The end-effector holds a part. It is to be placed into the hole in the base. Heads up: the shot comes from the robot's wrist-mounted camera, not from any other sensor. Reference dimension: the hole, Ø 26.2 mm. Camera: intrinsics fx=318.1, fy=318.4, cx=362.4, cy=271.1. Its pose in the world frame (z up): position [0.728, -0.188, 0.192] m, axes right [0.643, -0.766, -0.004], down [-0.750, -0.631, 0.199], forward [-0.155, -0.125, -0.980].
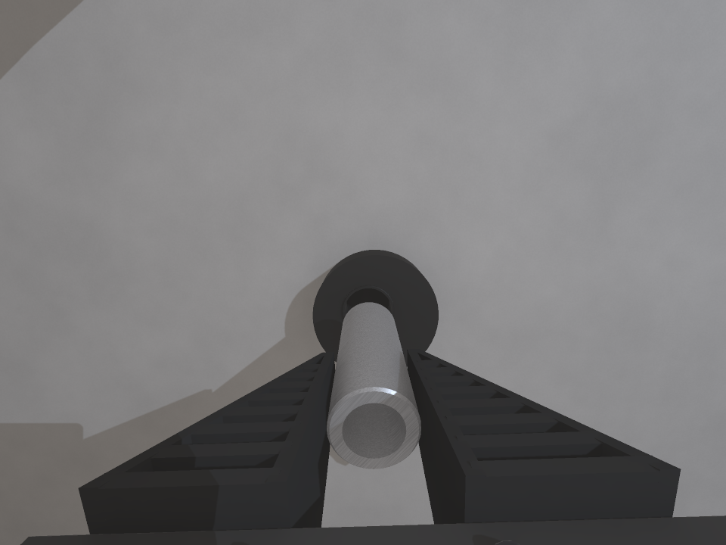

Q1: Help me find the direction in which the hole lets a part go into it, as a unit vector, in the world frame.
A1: [0.00, 0.00, -1.00]
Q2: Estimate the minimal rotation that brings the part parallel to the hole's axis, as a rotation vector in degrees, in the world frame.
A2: [-1, 1, 0]
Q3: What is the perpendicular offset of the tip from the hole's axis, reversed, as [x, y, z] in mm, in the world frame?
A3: [0.9, 0.9, 0.0]
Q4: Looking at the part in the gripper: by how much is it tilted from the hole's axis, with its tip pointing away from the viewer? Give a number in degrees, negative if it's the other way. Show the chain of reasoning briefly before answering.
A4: If it were straight, the part would be seen about 21° from end-on
It's seen about 23° from end-on
Its back end leans 23 - 21 = 2° away from the viewer, so its tip points toward the viewer
=> -2
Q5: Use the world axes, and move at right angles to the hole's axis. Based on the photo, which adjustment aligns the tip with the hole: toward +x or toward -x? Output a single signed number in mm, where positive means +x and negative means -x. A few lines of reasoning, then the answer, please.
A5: Move to the right ≈ 0.0 mm, along [0.67, -0.74, 0.00]
Move away from the viewer ≈ -1.2 mm, along [-0.74, -0.67, 0.00]
x: 0.0 × 0.67 + -1.2 × -0.74 = 0.9 mm
=> 0.9
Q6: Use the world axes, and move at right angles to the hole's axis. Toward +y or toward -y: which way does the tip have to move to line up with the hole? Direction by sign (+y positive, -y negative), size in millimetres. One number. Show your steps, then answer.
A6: Move to the right ≈ 0.0 mm, along [0.67, -0.74, 0.00]
Move away from the viewer ≈ -1.2 mm, along [-0.74, -0.67, 0.00]
y: 0.0 × -0.74 + -1.2 × -0.67 = 0.8 mm
=> 0.8
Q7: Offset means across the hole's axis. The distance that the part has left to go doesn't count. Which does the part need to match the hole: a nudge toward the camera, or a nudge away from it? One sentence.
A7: It needs a nudge toward the camera.
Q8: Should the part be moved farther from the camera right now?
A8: No
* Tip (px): (368, 327)
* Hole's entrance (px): (368, 311)
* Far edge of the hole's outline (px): (369, 333)
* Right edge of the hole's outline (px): (391, 310)
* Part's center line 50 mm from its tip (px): (371, 386)
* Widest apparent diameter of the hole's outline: 47 px
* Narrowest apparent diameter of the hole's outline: 45 px
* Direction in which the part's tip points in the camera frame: [0.00, -0.22, 0.97]
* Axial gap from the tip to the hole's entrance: 21.1 mm
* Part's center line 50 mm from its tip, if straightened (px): (371, 382)
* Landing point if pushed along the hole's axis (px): (368, 313)
